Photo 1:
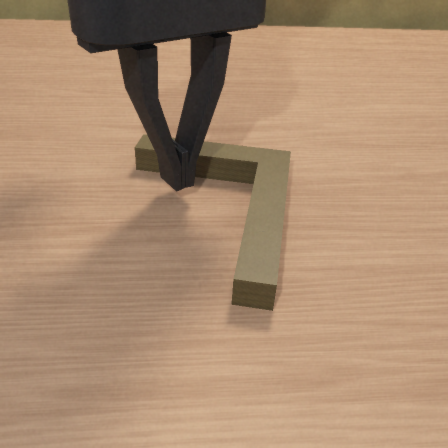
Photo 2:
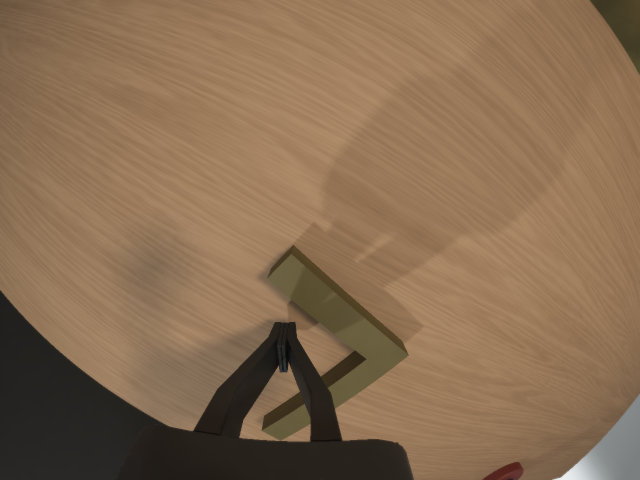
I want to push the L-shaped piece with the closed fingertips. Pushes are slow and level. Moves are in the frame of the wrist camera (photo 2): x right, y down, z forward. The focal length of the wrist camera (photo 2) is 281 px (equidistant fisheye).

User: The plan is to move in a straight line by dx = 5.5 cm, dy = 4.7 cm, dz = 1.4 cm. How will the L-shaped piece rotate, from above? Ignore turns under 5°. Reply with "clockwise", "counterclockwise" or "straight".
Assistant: straight

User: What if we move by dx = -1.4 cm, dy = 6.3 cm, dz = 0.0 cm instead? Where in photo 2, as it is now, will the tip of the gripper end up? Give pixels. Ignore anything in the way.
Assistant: [270, 410]
